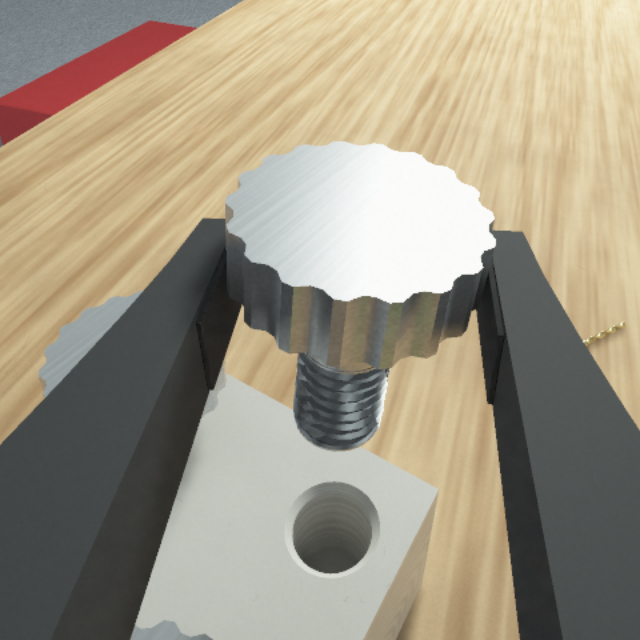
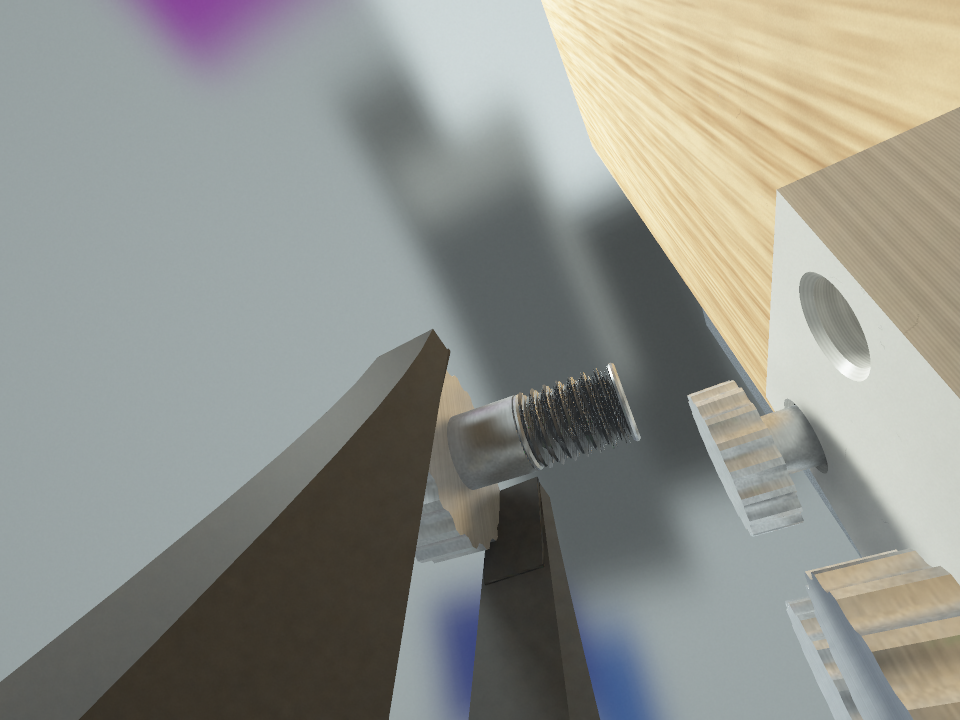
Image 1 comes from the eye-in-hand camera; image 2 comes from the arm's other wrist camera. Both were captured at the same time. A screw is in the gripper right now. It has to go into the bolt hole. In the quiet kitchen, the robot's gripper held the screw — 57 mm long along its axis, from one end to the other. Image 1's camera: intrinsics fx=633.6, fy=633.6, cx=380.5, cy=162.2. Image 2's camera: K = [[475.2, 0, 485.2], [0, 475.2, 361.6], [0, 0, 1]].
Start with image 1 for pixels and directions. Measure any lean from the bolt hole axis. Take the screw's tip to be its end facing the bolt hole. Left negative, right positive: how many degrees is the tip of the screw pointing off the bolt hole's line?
-3°
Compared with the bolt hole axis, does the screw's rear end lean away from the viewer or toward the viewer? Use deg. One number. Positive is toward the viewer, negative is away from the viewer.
0
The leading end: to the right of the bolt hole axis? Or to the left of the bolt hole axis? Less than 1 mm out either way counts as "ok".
ok
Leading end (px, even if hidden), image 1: (337, 414)
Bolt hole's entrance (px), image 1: (332, 526)
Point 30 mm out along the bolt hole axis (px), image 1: (335, 454)
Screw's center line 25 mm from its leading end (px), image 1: (347, 334)
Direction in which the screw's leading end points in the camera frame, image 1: [-0.12, 0.85, 0.51]
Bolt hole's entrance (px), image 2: (831, 326)
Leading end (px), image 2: (627, 400)
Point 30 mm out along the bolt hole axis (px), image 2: (688, 379)
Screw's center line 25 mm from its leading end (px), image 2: (527, 432)
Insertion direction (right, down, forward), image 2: [0.89, -0.38, -0.27]
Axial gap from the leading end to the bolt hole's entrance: 44.2 mm
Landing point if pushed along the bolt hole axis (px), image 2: (830, 325)
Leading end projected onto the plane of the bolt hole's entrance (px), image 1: (332, 525)
